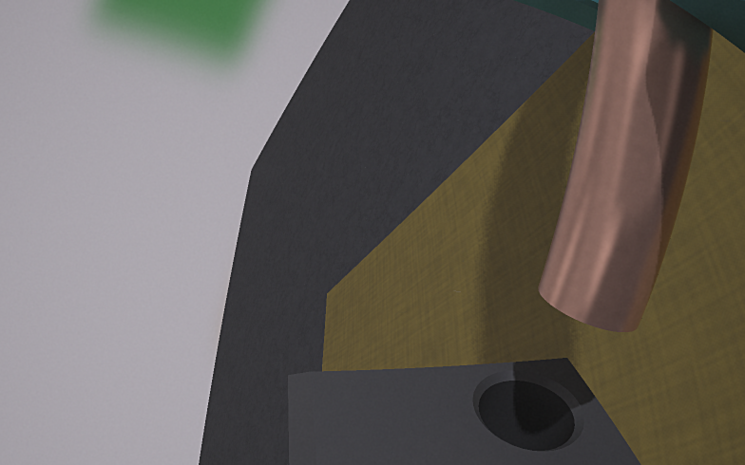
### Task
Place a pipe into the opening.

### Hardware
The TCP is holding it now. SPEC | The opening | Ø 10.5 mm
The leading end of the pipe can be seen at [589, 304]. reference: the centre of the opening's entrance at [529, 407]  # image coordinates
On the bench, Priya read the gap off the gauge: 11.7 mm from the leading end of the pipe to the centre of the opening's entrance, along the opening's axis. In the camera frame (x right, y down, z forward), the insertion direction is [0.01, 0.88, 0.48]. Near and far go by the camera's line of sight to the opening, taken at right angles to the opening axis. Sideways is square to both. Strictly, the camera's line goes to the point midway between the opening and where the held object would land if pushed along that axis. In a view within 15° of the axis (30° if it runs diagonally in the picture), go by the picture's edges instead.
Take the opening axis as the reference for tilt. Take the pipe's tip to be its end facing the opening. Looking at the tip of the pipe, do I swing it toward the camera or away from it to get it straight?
Away
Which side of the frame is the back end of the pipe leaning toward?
Right
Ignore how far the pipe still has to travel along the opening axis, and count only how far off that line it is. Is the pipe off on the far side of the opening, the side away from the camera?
Yes
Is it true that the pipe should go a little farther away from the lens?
No
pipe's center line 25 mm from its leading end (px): [654, 26]
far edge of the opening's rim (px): [541, 379]
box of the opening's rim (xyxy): [480, 374, 577, 445]
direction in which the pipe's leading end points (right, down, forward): [-0.11, 0.90, 0.41]
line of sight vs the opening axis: 51.6 degrees
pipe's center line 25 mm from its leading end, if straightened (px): [641, 16]
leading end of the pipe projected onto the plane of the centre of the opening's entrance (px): [554, 402]
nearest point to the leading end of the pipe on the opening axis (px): [563, 306]
